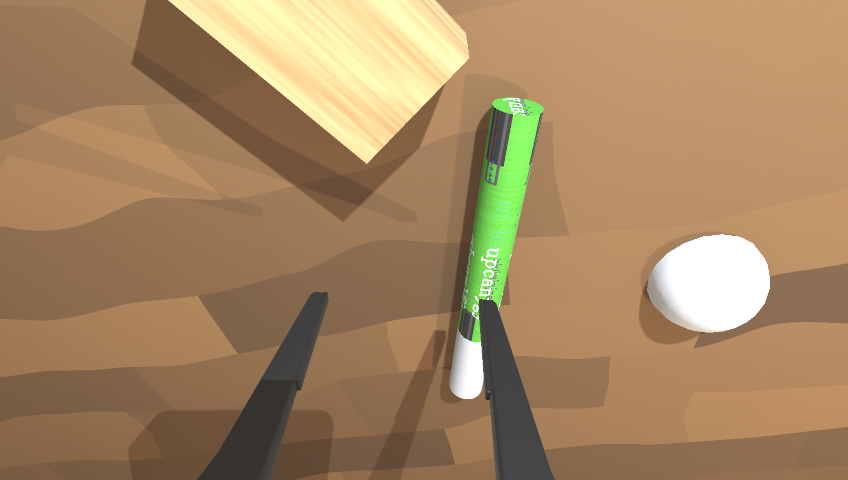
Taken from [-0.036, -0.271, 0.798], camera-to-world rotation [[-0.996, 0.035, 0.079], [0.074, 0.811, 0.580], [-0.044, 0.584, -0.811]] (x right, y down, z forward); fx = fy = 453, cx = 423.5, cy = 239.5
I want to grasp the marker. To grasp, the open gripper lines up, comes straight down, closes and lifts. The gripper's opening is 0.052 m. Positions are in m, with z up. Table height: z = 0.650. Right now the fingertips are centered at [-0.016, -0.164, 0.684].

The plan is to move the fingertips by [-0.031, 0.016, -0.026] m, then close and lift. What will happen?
It's held firmly, and lifts cleanly.
